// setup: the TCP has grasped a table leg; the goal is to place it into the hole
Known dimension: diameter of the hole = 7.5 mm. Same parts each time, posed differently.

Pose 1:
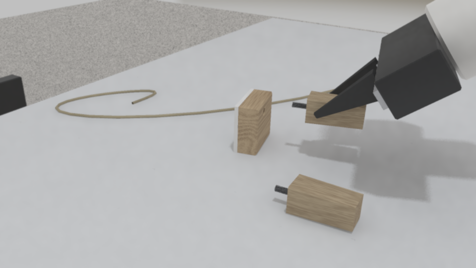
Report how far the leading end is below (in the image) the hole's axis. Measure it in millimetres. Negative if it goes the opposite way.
-11

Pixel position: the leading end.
[292, 104]

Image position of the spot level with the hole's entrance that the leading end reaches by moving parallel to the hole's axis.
[265, 100]

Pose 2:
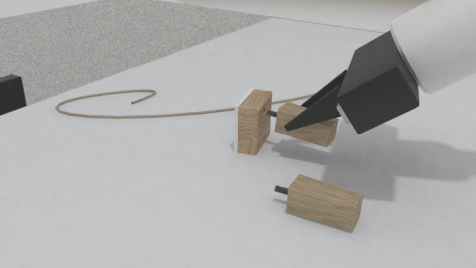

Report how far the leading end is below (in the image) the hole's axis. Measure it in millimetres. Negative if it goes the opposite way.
0

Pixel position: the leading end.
[267, 112]

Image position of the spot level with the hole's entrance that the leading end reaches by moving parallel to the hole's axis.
[265, 111]

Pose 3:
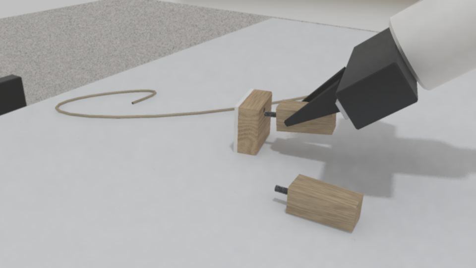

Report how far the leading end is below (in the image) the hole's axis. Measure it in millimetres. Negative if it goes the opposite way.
+2

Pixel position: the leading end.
[264, 113]

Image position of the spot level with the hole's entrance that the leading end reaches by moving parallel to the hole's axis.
[264, 113]

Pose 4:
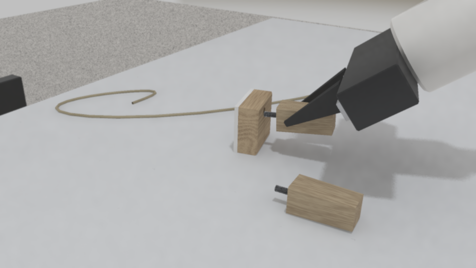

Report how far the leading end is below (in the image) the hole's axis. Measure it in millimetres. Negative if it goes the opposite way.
+3

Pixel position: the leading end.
[264, 113]

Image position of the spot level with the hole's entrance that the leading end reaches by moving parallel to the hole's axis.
[264, 113]

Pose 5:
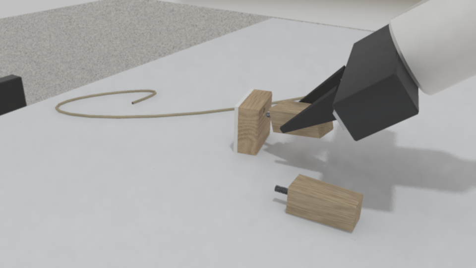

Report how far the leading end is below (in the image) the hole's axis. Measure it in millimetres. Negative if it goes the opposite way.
+2

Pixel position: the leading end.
[267, 114]

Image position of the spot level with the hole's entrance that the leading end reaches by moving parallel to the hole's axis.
[264, 113]

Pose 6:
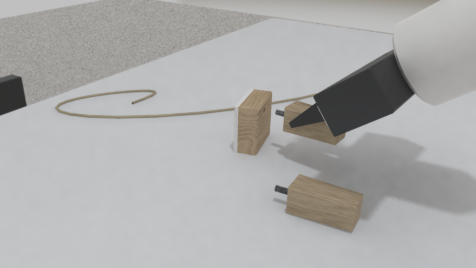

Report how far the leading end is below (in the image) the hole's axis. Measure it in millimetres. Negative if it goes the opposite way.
-1

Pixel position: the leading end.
[276, 111]

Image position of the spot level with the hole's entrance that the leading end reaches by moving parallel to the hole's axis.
[264, 110]

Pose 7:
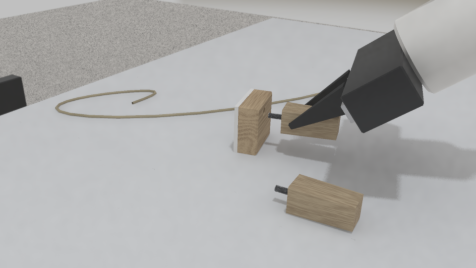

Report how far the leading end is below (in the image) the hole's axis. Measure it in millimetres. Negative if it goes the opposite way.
+3

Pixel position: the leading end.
[268, 115]

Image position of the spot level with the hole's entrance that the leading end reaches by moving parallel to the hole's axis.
[264, 114]

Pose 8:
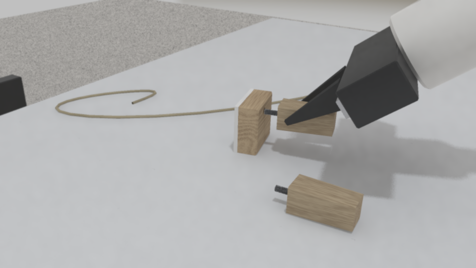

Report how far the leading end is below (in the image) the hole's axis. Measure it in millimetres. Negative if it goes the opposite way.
0

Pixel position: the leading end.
[264, 111]

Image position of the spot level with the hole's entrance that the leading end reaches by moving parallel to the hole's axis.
[264, 111]
